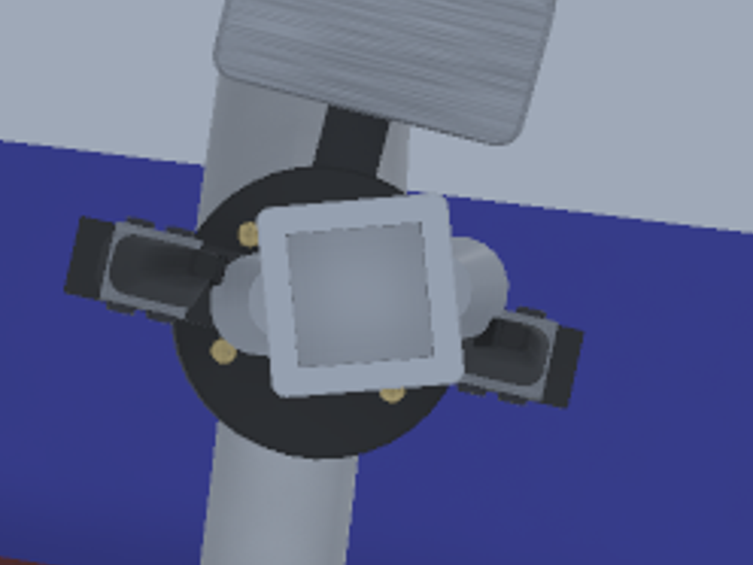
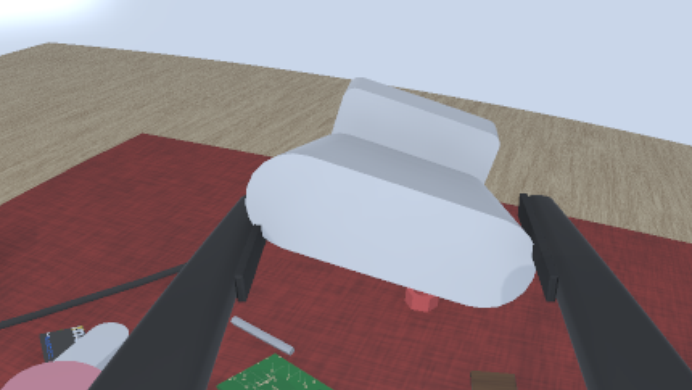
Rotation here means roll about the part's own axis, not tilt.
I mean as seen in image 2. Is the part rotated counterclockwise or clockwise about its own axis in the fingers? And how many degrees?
clockwise, 18°

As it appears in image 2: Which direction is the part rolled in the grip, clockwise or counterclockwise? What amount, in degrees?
clockwise, 18°

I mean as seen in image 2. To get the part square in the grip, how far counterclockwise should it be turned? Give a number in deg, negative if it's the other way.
18

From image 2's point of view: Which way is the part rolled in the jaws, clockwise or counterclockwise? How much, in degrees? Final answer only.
clockwise, 18°
